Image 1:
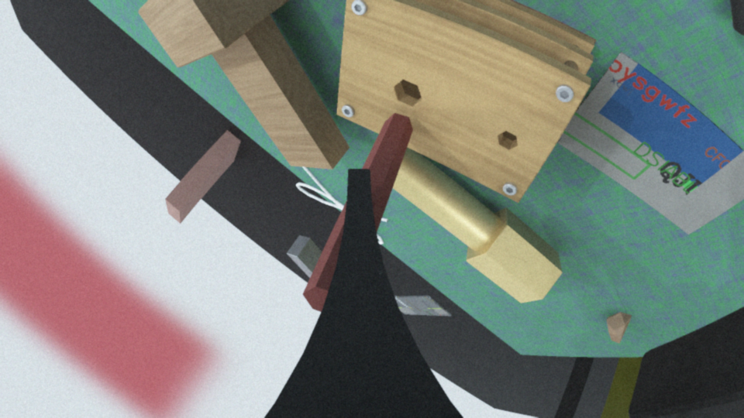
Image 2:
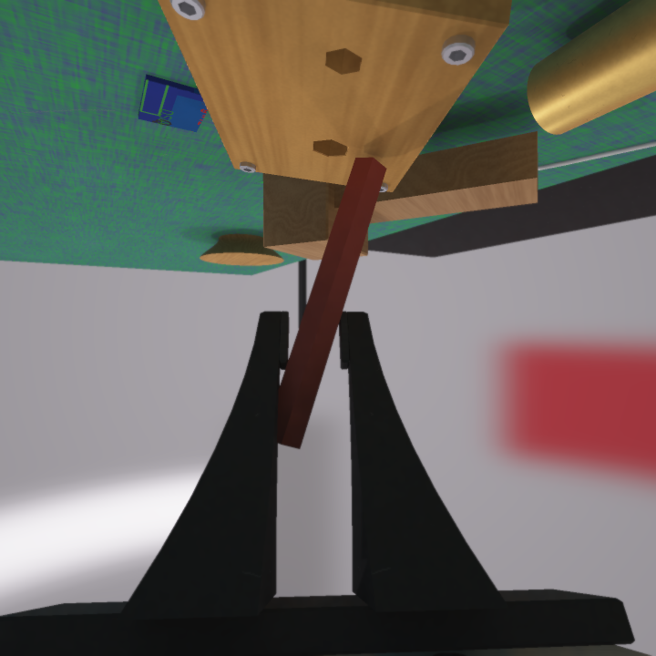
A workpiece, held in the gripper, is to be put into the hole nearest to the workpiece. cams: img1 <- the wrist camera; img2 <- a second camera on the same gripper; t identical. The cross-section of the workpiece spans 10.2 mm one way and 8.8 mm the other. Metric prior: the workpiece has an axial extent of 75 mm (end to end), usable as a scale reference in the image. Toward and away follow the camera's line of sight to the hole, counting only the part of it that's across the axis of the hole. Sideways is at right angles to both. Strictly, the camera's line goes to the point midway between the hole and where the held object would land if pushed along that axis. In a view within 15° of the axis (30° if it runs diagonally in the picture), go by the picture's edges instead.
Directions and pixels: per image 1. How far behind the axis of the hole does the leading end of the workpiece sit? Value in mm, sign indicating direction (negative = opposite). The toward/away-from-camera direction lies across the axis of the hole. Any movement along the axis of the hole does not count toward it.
10.2

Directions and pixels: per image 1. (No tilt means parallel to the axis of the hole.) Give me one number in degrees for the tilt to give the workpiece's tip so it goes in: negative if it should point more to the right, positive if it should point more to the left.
-8°

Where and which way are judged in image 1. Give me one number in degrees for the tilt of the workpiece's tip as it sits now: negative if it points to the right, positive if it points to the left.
+8°

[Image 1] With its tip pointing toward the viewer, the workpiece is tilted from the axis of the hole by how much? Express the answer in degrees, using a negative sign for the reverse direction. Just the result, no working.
-15
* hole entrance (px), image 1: (407, 93)
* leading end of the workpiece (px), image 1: (399, 125)
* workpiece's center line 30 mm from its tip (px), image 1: (378, 175)
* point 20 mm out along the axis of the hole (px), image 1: (379, 125)
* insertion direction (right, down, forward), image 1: [0.48, -0.68, 0.56]
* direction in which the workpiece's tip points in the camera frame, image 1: [0.25, -0.64, 0.73]
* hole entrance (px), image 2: (330, 148)
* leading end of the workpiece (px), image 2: (369, 168)
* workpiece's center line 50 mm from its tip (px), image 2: (314, 340)
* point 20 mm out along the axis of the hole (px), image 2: (320, 221)
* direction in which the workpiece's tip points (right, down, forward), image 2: [0.29, -0.93, 0.22]
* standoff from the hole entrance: 4.1 mm
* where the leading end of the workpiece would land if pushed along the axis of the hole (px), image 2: (371, 153)
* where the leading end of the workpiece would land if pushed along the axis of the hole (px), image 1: (404, 119)
